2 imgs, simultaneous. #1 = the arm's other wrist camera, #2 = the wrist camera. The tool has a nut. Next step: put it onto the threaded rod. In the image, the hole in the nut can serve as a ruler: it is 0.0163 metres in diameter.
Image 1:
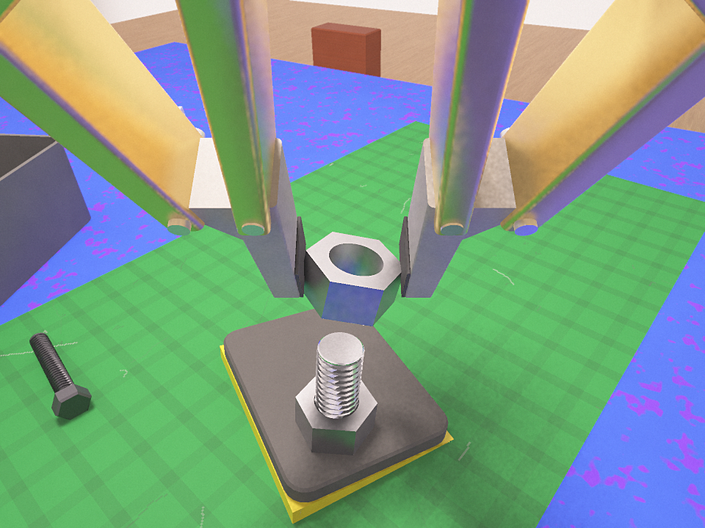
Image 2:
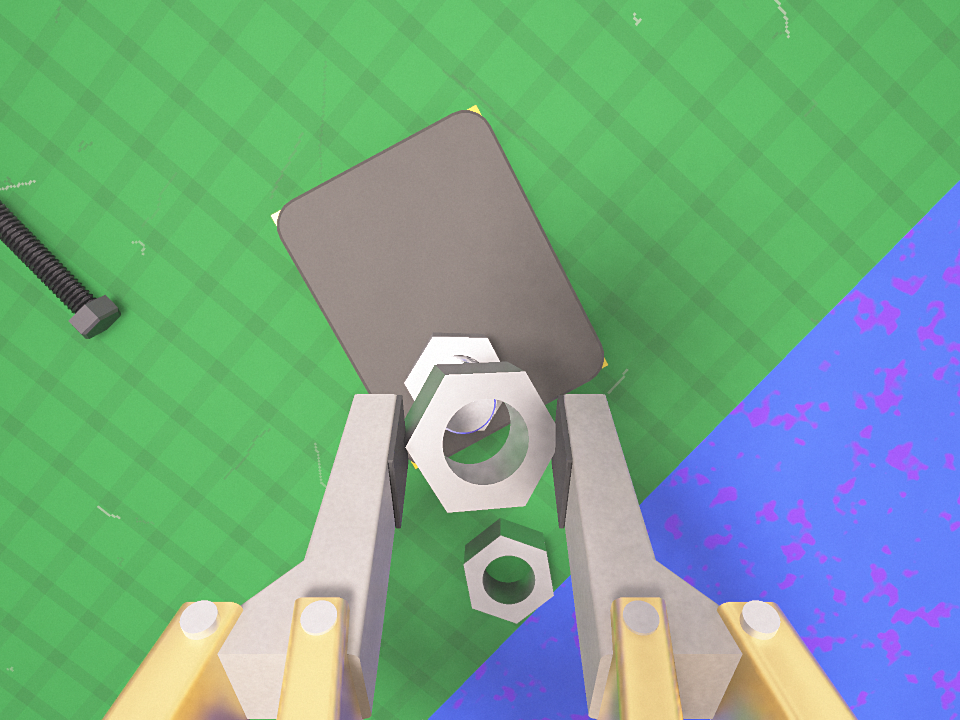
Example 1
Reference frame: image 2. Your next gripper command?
Tilt the nut's back end 8 degrees left, pivoting on its leading end. Shift the nut 0.6 mm left. Then push it straight on.
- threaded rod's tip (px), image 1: [340, 347]
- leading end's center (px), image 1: [346, 295]
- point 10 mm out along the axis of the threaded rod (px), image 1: [342, 324]
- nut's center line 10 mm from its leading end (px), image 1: [353, 269]
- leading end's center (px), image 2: [471, 425]
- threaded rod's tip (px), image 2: [463, 402]
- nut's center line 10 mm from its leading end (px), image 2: [482, 437]
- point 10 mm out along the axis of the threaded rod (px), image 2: [465, 411]
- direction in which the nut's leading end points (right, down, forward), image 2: [-0.21, -0.14, 0.97]
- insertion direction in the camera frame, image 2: [-0.07, -0.13, 0.99]
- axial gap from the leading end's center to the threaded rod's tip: 22.1 mm
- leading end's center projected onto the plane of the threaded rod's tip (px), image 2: [466, 404]
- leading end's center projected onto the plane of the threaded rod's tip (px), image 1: [342, 348]
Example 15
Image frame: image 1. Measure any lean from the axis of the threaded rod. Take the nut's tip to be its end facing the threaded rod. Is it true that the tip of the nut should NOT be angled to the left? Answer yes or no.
yes
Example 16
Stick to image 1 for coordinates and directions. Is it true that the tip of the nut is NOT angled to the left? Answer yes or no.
no
